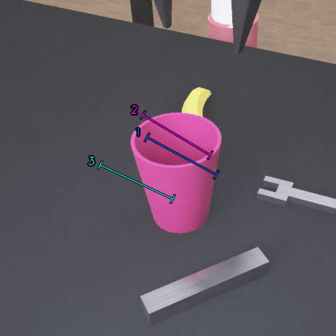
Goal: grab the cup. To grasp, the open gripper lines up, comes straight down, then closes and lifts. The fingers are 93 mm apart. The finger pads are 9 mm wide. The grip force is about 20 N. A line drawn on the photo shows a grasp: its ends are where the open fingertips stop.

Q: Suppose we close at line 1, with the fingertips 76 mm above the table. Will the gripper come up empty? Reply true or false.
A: false
